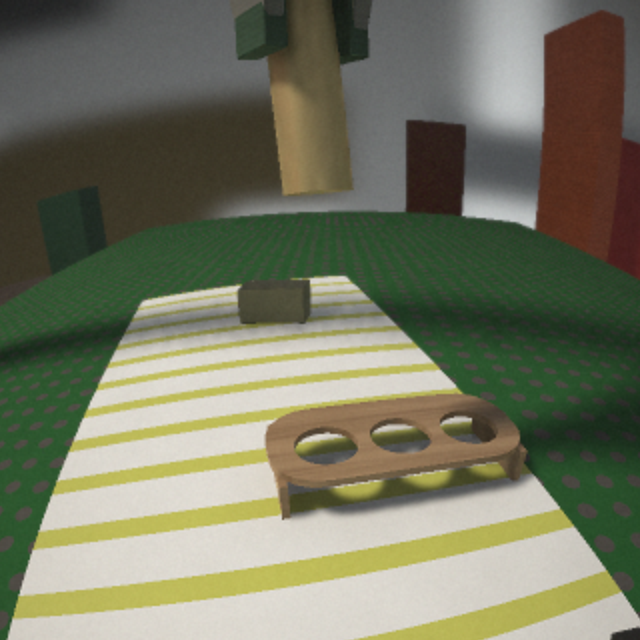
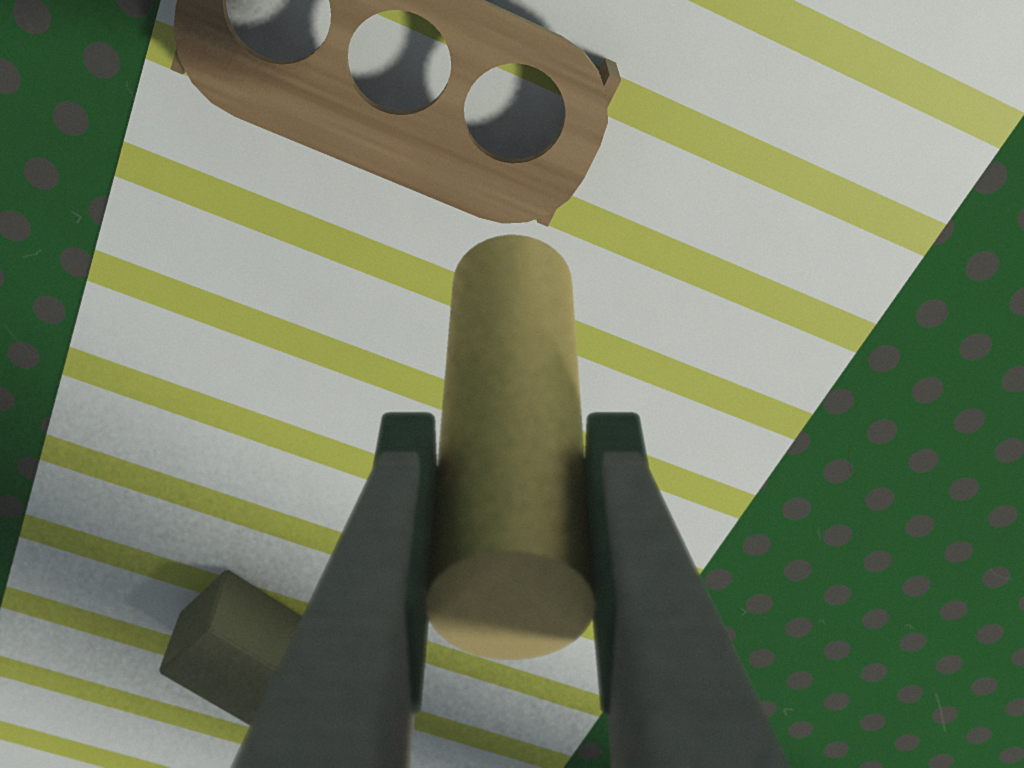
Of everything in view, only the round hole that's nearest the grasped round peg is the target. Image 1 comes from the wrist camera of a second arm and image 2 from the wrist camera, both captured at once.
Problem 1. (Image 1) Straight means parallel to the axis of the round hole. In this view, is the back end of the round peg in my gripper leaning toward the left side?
Yes
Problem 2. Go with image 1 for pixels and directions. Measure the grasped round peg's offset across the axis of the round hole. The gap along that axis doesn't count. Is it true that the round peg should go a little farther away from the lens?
No
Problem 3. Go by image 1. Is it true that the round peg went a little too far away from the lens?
Yes
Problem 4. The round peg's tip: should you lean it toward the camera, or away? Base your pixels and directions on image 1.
away
